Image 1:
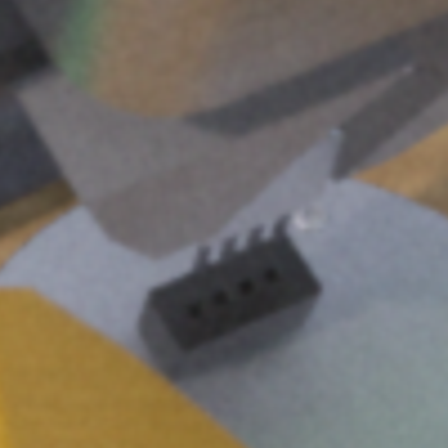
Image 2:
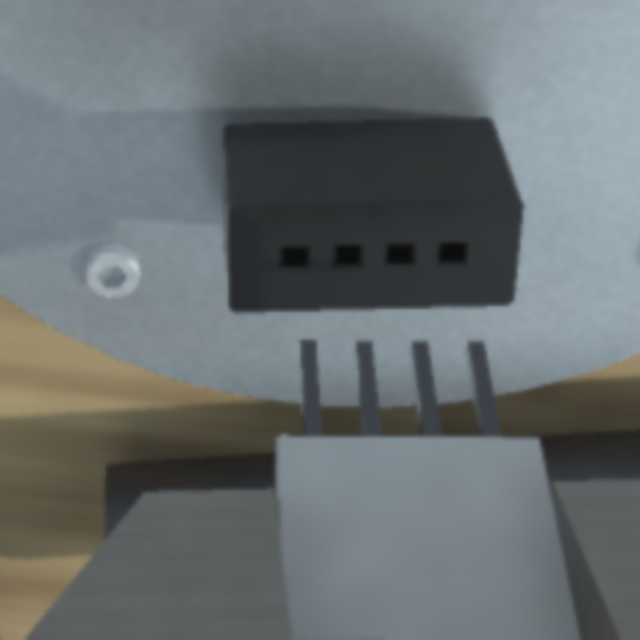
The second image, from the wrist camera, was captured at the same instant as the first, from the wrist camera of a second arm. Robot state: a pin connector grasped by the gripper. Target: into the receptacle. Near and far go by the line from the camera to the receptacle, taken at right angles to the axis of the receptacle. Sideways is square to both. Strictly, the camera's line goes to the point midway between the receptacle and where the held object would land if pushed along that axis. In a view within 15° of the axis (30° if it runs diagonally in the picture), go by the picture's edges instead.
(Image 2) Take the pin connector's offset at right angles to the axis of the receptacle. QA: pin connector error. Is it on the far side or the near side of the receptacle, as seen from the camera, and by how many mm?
Far side, 1.5 mm

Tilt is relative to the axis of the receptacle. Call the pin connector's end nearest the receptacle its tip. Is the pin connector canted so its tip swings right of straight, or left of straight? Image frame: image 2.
Right

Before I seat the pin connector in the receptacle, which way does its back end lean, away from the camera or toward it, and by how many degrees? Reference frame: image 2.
Away from the camera, by 6 degrees.

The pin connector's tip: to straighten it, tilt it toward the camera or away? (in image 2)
Away, by 6°.
